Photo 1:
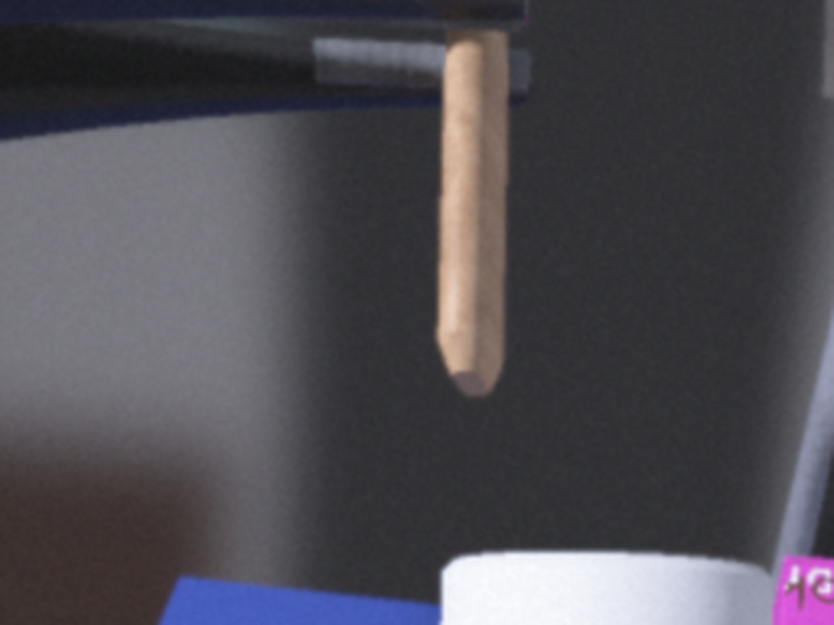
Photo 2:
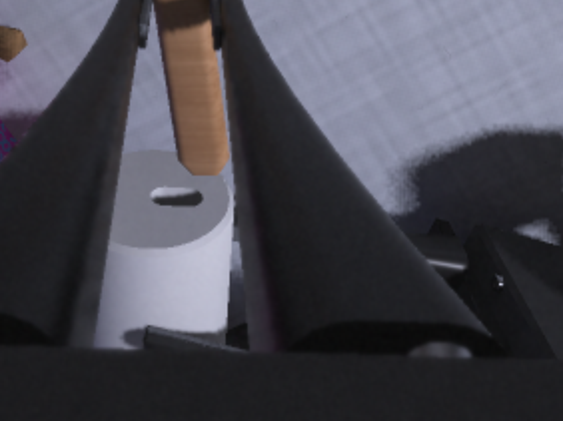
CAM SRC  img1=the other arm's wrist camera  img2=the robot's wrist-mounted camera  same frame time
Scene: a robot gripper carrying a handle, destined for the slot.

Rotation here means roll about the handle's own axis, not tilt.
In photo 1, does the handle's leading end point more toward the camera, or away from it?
Toward
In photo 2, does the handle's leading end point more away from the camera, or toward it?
Away
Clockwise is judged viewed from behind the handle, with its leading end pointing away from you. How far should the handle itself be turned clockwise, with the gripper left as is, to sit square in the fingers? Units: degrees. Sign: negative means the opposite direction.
-11.8
